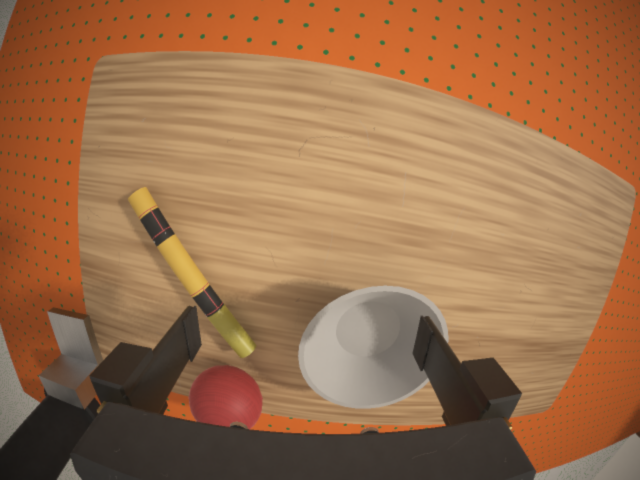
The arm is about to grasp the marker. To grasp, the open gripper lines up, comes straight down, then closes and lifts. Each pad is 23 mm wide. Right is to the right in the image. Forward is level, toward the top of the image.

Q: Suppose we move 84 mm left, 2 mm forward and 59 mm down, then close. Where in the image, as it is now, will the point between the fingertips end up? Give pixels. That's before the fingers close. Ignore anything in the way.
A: (188, 281)

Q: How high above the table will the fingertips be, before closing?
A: 13 mm

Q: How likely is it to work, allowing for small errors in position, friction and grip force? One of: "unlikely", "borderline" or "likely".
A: unlikely

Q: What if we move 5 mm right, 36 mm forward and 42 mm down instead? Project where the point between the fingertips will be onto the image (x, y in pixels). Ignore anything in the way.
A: (317, 237)

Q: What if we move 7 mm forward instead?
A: (307, 322)

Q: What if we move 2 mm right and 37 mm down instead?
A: (313, 300)

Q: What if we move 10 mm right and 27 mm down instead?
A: (326, 308)

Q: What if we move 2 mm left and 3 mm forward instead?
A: (303, 329)

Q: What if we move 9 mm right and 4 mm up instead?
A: (327, 338)

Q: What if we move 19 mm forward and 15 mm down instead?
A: (307, 285)

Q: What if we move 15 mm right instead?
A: (338, 334)
